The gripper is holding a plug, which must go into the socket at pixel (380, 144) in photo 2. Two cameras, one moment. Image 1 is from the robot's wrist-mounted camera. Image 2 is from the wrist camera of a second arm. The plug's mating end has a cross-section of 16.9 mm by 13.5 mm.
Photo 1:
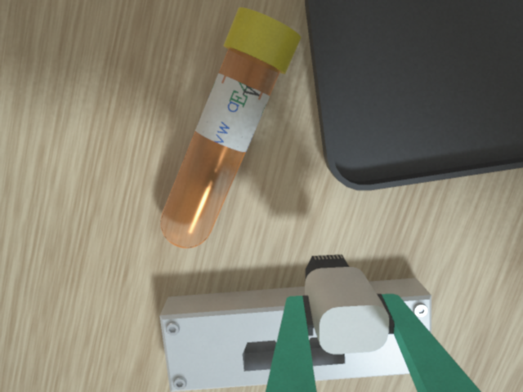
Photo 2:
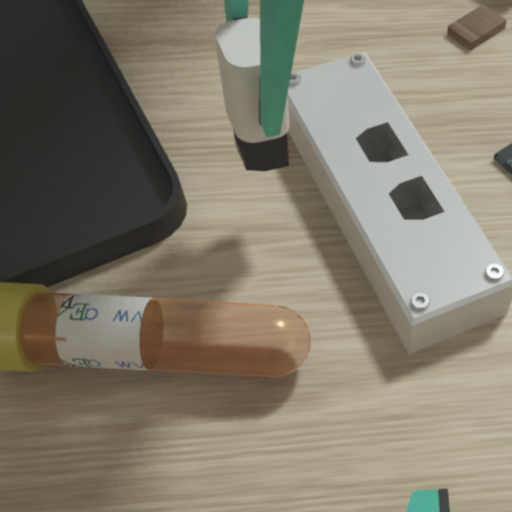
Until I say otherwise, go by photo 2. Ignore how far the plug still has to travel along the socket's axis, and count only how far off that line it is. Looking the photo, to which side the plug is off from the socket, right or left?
Left
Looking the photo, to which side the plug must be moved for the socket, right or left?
Right
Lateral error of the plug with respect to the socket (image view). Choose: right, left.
Left
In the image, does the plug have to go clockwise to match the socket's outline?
No.
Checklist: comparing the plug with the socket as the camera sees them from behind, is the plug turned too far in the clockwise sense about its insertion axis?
Yes
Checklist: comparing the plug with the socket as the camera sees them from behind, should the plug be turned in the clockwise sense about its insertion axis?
No
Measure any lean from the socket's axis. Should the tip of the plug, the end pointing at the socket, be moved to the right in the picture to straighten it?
Yes
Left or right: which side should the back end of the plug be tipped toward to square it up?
Left
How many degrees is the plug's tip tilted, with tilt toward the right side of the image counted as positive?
-3°
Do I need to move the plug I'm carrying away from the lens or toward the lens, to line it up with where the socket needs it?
I need to move it away from the lens.
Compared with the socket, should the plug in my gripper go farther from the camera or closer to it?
It should go farther from the camera.
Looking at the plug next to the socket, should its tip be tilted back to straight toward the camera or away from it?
Its tip should be tilted back away from the camera.
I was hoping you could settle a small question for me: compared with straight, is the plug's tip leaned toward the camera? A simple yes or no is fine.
Yes
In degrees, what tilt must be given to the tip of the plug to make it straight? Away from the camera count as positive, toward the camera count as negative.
+4°
